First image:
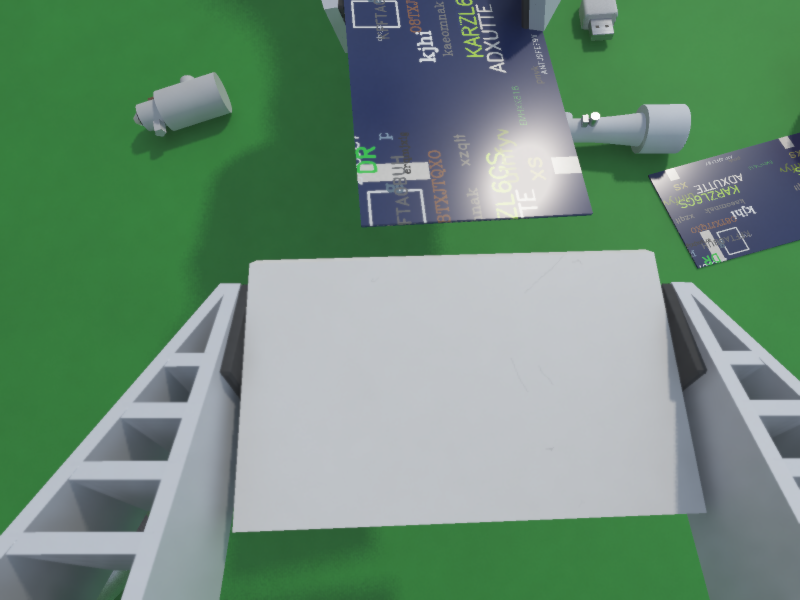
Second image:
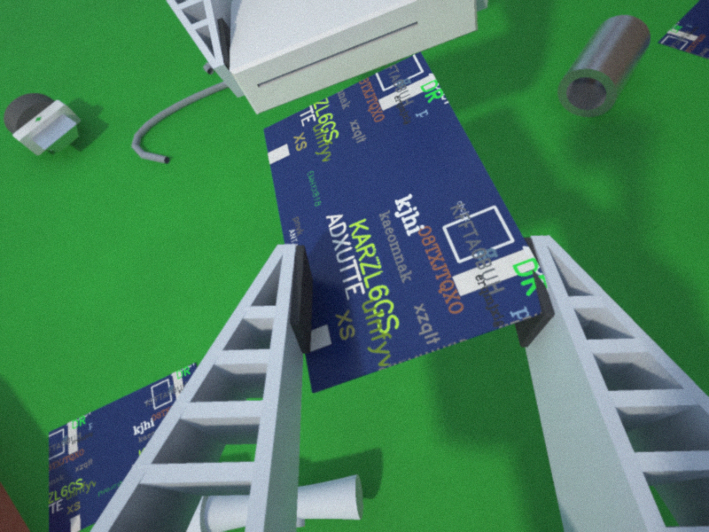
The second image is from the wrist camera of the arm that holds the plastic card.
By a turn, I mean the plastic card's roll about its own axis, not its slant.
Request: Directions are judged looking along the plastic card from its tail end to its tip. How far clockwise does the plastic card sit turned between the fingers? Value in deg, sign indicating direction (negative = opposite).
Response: -18
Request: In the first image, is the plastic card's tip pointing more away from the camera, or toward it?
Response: Toward
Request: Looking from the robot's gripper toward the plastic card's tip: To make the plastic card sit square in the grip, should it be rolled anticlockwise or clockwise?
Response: Clockwise
